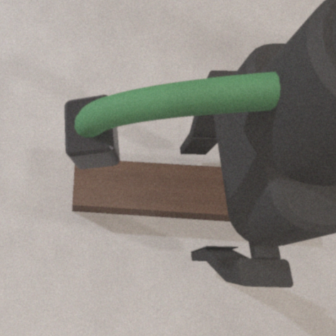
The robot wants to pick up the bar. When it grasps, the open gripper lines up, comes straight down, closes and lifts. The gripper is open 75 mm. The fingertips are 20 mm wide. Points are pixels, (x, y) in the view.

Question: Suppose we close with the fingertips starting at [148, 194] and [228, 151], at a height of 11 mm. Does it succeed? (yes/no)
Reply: no
